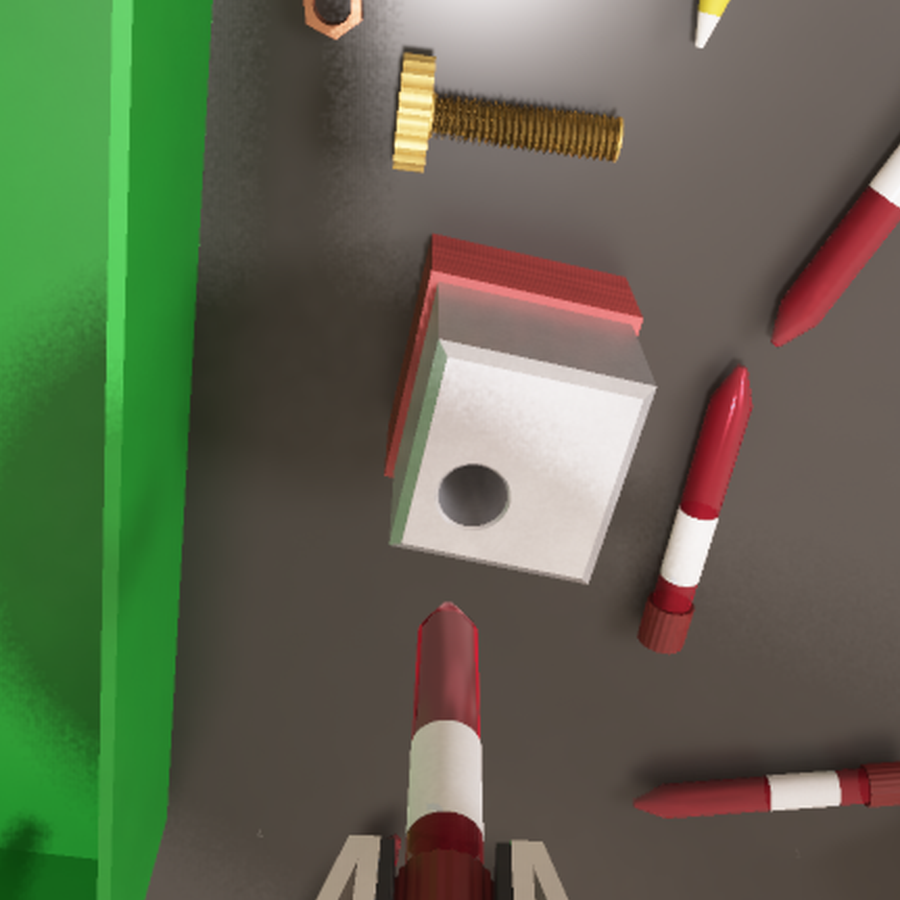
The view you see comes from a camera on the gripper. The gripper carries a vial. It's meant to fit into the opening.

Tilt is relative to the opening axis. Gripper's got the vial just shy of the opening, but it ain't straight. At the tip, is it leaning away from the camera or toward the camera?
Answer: Away
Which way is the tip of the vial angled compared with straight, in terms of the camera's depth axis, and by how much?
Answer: Away from the camera, 2°
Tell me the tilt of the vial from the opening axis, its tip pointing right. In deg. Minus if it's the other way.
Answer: 1
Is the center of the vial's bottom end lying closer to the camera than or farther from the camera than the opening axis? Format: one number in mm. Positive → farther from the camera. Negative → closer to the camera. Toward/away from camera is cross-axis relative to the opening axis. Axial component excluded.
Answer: 1
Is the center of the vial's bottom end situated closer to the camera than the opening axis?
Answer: No
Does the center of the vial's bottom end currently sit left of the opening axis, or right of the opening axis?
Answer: Left
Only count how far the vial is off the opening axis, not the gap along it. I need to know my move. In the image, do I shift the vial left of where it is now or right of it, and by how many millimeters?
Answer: Right of it, 4 mm
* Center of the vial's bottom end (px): [448, 608]
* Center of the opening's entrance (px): [472, 497]
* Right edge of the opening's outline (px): [507, 496]
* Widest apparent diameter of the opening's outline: 70 px
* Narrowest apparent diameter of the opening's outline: 61 px
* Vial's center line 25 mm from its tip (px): [446, 710]
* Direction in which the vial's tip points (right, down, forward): [0.02, -0.50, 0.87]
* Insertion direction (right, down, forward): [0.01, -0.52, 0.85]
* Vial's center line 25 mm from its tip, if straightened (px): [449, 714]
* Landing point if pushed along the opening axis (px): [446, 505]
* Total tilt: 2°
